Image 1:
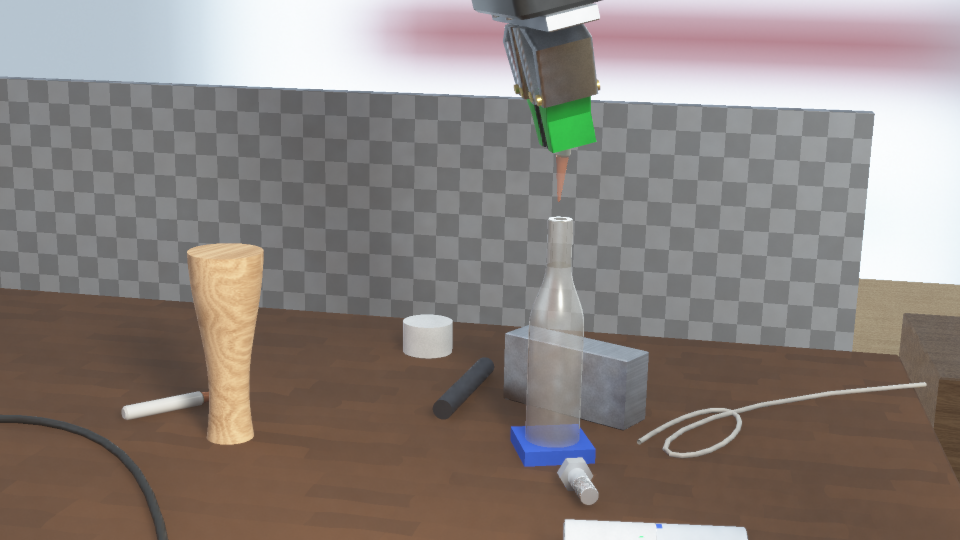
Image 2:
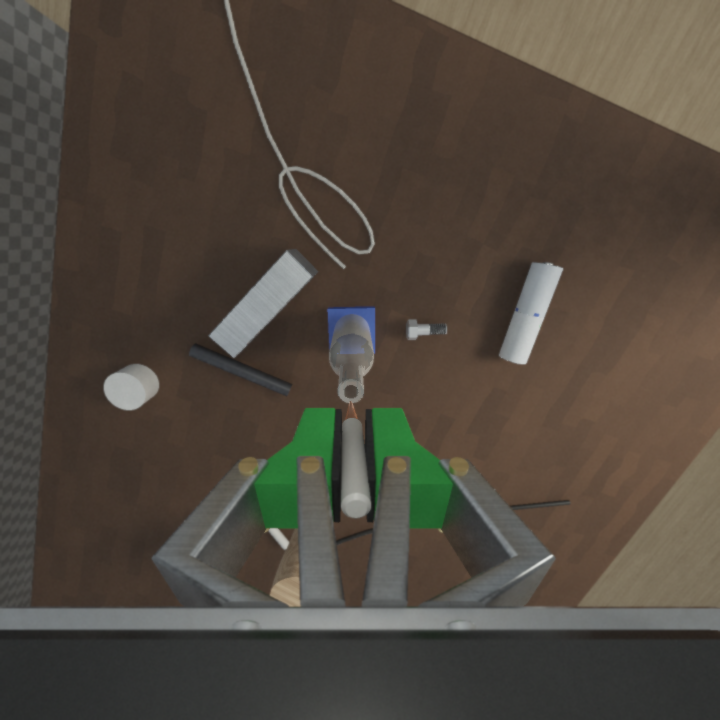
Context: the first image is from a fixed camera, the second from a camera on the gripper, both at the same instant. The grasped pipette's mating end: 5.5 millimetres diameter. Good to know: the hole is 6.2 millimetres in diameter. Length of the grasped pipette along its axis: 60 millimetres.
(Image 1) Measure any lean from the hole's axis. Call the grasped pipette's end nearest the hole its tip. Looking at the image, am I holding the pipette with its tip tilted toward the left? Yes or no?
Yes
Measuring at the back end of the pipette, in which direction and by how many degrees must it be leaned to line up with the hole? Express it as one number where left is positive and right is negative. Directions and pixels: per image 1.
+2.5°
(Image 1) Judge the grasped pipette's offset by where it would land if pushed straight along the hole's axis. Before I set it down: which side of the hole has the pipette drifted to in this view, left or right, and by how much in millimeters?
Left, 1.1 millimeters
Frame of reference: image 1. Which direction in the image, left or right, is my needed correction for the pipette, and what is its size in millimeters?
Right, 1.1 mm
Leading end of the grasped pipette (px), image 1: (558, 201)
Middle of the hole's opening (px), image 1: (560, 218)
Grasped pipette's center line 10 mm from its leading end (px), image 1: (560, 178)
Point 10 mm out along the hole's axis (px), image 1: (561, 196)
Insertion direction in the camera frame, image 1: [-0.02, 0.97, 0.23]
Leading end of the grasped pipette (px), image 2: (350, 402)
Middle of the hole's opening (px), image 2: (350, 391)
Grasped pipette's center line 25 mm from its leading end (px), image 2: (352, 433)
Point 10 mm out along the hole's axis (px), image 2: (350, 402)
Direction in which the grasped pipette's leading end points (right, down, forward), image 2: [-0.03, -0.29, 0.96]
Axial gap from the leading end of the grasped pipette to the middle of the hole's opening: 0.77 cm
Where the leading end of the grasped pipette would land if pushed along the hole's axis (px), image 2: (350, 394)
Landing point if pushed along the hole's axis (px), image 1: (558, 218)
